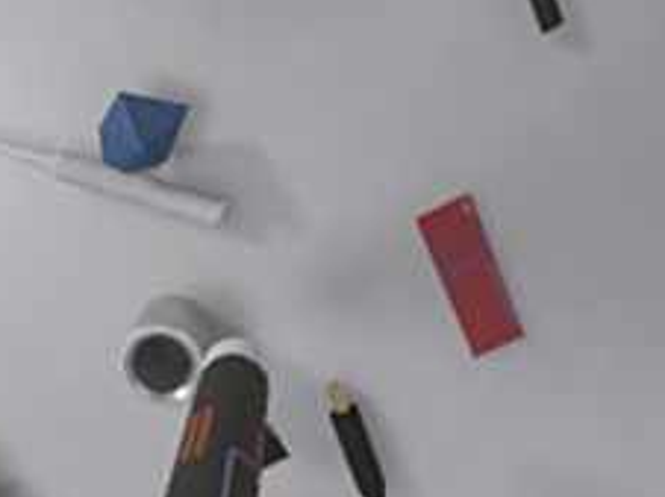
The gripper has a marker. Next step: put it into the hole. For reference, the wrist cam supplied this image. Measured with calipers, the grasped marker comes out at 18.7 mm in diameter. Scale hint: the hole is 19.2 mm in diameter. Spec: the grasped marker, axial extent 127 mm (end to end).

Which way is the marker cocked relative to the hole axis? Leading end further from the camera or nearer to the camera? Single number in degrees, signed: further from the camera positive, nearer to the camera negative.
0.5

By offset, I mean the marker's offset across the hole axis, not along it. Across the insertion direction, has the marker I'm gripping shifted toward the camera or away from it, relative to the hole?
It has shifted toward the camera.

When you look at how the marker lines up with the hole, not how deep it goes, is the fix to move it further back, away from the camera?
Yes

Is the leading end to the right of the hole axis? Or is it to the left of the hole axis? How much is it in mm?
21.2 mm right
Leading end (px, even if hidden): (237, 369)
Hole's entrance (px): (160, 368)
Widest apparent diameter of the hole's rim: 63 px
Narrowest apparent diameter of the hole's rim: 56 px
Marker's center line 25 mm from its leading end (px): (230, 405)
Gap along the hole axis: 26.7 mm
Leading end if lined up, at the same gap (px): (146, 402)
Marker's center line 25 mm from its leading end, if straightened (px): (229, 406)
